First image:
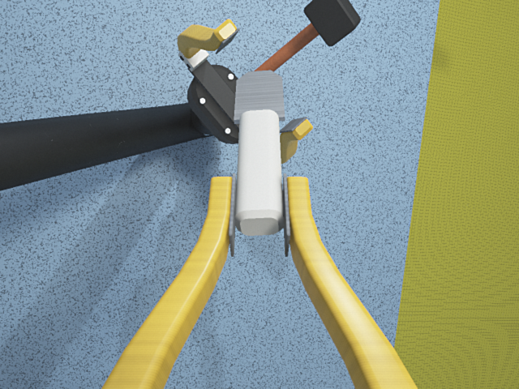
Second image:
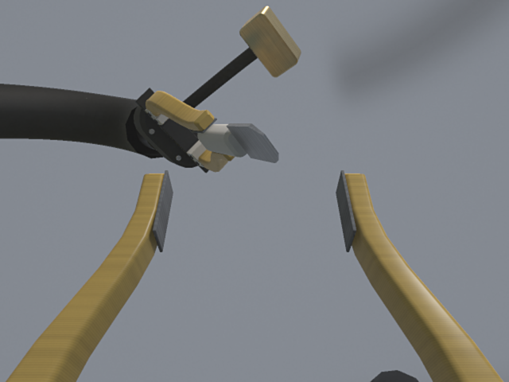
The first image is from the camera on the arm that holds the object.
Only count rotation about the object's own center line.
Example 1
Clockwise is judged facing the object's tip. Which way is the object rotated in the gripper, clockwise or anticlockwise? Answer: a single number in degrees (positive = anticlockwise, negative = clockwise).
-4
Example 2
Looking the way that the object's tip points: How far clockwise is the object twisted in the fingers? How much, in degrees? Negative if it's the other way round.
-4
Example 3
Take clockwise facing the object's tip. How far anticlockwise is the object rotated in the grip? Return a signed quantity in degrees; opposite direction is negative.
-4
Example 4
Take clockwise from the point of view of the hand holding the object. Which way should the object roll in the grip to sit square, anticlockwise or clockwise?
clockwise
